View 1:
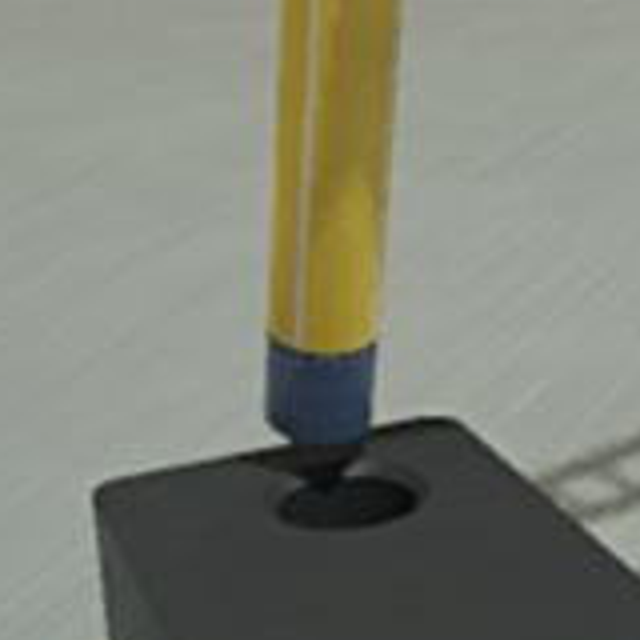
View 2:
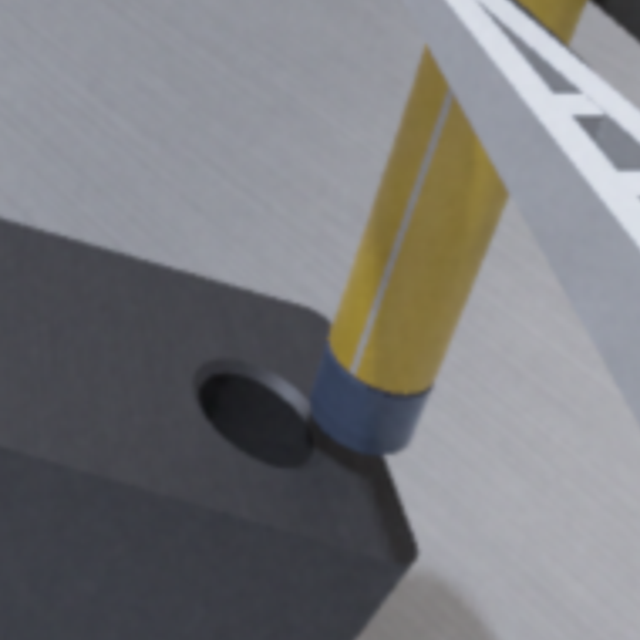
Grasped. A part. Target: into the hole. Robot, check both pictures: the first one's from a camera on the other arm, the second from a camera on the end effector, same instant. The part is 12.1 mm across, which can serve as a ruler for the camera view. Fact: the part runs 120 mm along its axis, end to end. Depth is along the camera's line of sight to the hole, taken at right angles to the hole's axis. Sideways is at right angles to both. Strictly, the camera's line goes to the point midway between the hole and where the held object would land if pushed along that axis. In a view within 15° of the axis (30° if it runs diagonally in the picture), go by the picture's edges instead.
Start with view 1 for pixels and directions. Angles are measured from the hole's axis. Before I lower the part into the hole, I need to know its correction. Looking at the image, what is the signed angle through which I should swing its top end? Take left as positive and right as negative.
7°

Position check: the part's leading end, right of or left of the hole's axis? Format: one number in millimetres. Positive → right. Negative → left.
-2

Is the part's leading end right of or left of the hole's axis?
Left

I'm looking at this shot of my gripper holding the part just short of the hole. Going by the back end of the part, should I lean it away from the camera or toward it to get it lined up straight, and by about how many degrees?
Away from the camera, 11°

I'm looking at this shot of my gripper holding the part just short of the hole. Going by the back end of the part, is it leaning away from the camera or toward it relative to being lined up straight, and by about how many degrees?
Toward the camera, 11°

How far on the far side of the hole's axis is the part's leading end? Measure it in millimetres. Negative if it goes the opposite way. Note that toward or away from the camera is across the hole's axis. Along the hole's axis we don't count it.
11

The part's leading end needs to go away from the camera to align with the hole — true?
No
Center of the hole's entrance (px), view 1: (346, 493)
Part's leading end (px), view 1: (317, 421)
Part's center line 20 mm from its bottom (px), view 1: (327, 257)
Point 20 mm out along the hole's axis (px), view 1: (331, 309)
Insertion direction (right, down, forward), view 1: [0.07, 0.97, 0.22]
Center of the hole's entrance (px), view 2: (259, 412)
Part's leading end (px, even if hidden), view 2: (358, 419)
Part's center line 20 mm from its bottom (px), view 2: (400, 304)
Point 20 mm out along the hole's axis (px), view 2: (329, 298)
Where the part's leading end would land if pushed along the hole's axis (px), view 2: (344, 441)
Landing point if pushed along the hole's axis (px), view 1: (320, 455)

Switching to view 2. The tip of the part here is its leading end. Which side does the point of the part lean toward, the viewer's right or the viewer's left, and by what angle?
The viewer's right, 9°

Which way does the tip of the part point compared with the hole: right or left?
Right

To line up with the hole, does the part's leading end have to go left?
Yes

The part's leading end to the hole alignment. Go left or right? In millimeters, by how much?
10 mm left
